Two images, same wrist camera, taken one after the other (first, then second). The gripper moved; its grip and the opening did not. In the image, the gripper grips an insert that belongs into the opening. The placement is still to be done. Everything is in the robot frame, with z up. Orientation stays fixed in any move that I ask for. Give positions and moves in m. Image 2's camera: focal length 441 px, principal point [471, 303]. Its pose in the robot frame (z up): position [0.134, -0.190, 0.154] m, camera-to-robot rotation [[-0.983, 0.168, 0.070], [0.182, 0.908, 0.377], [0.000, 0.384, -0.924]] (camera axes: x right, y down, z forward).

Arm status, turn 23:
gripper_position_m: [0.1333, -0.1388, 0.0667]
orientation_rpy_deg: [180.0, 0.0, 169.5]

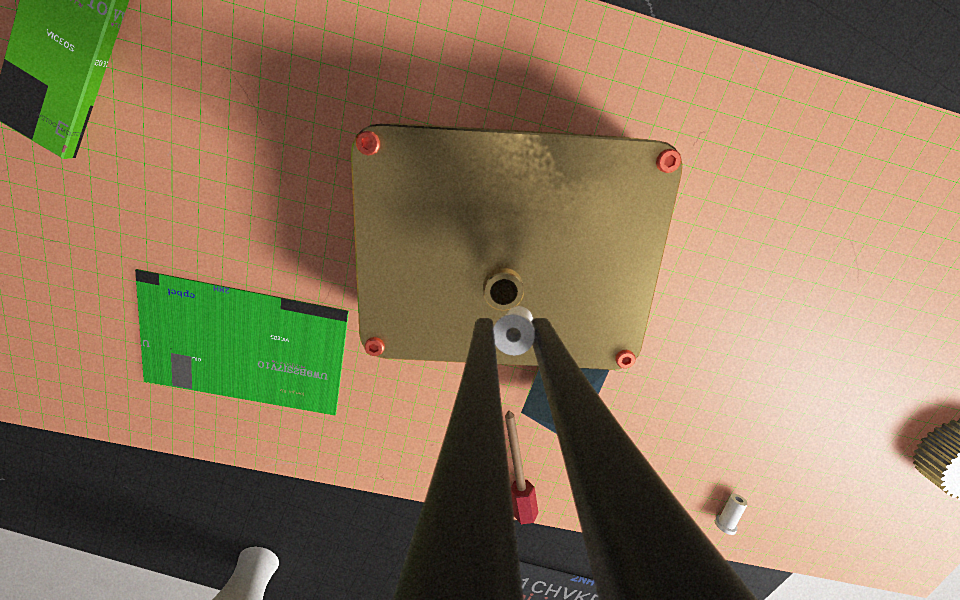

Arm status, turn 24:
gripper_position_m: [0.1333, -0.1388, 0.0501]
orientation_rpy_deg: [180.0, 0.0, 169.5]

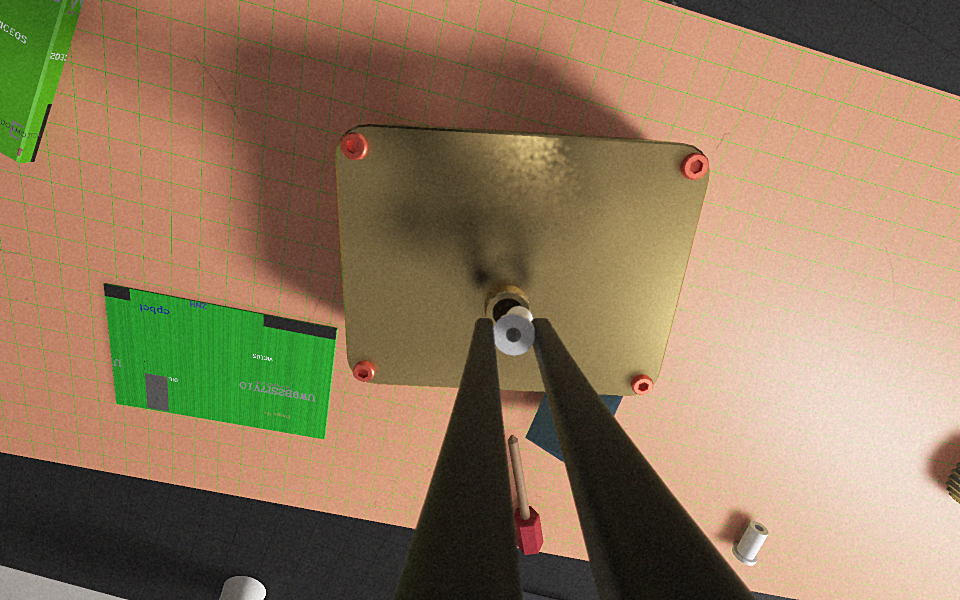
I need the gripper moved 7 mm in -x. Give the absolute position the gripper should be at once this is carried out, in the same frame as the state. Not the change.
[0.1263, -0.1388, 0.0501]
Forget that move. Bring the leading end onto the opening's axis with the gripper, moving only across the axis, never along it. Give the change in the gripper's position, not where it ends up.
[0.0028, -0.0011, 0.0000]
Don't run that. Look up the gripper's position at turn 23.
[0.1333, -0.1388, 0.0667]
